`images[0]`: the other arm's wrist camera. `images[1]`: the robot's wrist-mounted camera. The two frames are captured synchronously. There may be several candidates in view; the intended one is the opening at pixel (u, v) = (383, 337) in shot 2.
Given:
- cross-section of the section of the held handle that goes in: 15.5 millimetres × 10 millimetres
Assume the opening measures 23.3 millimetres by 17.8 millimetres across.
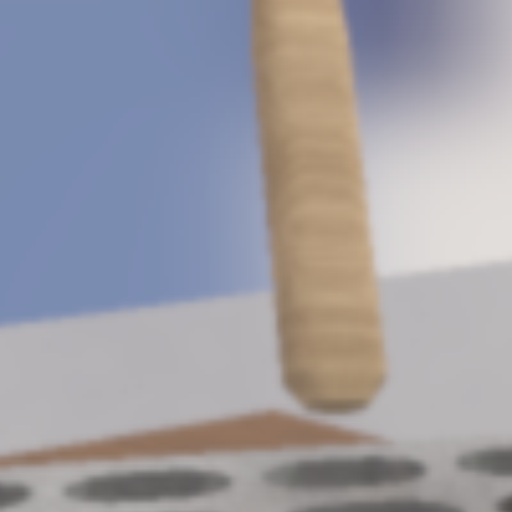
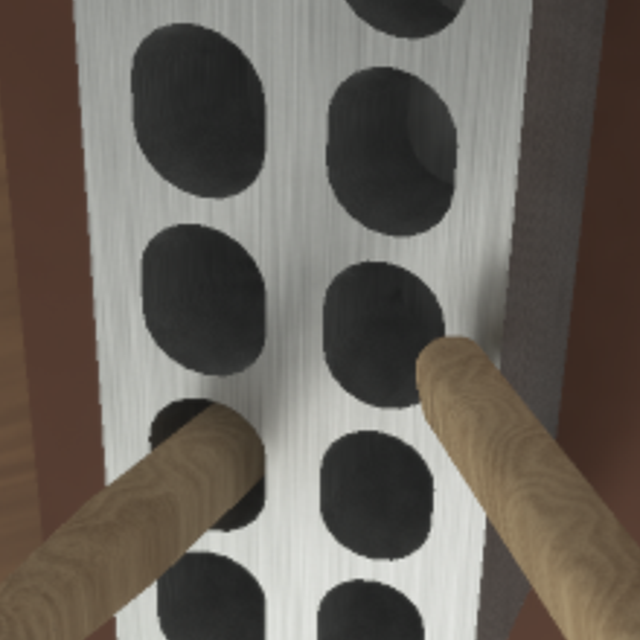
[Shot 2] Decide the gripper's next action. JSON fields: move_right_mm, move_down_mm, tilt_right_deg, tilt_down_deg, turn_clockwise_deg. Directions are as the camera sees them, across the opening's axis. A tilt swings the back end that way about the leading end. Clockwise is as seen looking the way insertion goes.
{"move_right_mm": -10.9, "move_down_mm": -3.3, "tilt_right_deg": -31, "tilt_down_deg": -7, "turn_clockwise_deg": 12}
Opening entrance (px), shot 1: (344, 472)
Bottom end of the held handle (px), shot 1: (337, 406)
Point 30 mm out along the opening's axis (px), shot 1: (336, 257)
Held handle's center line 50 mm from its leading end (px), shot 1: (305, 102)
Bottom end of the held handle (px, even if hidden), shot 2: (446, 374)
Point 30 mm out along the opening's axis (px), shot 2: (302, 412)
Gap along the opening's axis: 7.1 mm
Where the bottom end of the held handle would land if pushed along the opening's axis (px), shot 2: (460, 357)
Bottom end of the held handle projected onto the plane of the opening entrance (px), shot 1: (339, 454)
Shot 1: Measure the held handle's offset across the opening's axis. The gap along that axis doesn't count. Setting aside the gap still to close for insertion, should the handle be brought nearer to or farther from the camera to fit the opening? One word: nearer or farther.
nearer
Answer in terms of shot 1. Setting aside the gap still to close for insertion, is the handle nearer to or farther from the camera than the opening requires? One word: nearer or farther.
farther
